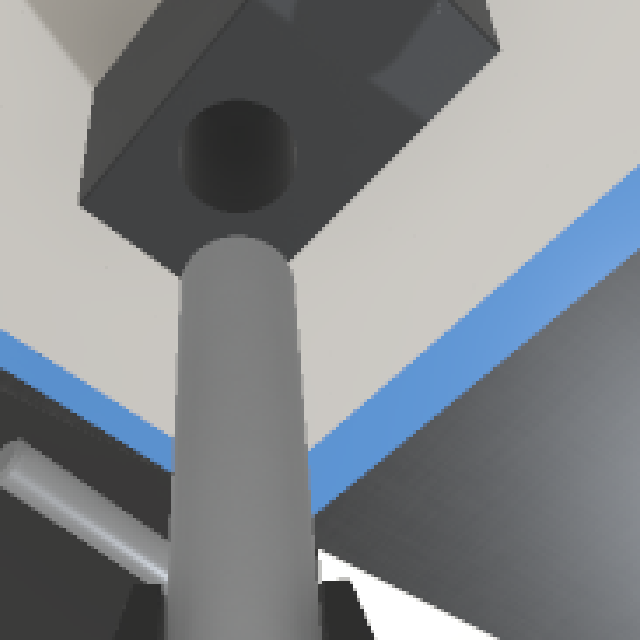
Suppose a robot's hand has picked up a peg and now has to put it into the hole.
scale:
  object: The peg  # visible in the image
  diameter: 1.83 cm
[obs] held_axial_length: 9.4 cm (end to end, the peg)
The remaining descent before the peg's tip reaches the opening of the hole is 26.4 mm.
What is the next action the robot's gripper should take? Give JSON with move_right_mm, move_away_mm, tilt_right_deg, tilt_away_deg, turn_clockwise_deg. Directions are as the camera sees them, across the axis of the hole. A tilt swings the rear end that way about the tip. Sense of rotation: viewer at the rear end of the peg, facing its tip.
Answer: {"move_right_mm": 0.4, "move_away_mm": -7.0, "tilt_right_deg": 0, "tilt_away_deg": 3, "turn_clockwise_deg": 0}
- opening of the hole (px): (237, 158)
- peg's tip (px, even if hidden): (237, 283)
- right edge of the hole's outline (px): (297, 157)
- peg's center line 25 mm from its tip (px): (239, 372)
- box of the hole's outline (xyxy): [178, 100, 297, 213]
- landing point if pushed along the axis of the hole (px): (236, 196)
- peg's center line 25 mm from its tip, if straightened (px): (238, 379)
